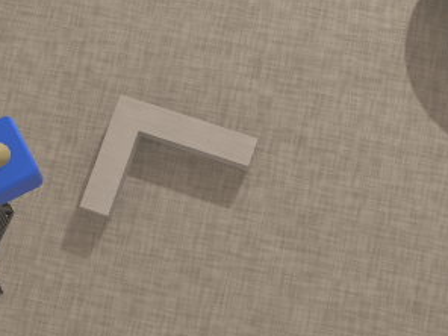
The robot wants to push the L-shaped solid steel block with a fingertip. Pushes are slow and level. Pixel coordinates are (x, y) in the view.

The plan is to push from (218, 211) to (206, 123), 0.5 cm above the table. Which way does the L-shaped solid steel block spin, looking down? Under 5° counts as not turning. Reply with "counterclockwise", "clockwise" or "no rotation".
counterclockwise

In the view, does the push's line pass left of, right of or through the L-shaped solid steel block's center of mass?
Right of it
